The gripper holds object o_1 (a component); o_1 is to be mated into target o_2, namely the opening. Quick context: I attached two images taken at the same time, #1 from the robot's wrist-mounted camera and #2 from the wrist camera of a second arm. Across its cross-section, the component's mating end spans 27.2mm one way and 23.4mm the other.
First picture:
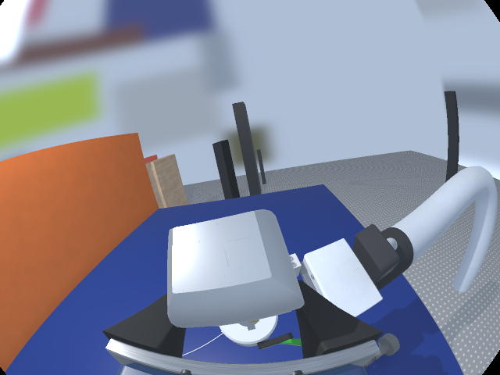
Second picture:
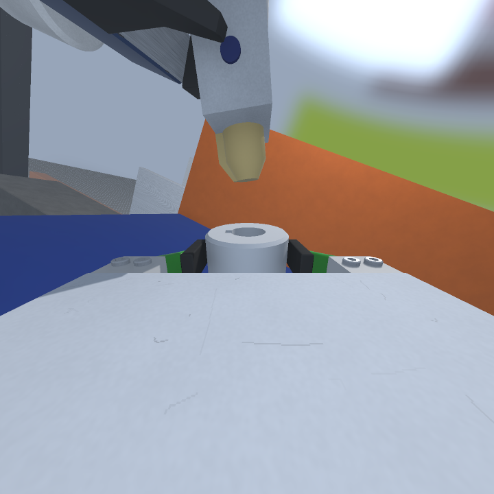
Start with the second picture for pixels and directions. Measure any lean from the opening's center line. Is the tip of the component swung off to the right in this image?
Yes.

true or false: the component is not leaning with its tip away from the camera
true

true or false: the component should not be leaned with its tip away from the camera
false

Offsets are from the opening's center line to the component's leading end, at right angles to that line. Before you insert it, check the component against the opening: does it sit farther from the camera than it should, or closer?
Closer

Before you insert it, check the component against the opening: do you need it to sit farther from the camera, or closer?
Farther
